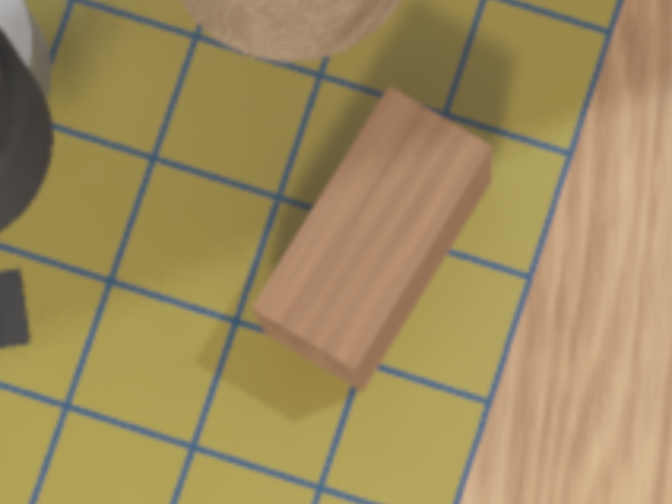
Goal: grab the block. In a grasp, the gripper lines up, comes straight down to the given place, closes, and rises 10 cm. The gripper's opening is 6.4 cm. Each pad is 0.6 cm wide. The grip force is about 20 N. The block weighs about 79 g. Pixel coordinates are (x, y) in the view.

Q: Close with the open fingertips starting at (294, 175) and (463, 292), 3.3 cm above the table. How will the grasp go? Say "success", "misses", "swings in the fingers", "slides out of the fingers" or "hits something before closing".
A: success
